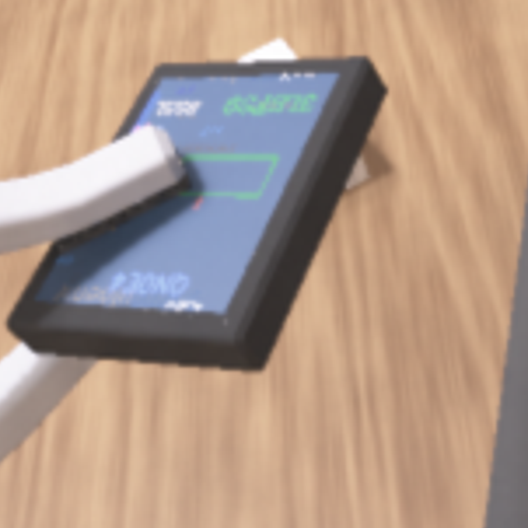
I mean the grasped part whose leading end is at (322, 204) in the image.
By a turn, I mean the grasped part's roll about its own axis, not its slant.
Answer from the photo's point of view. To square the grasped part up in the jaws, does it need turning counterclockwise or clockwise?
clockwise
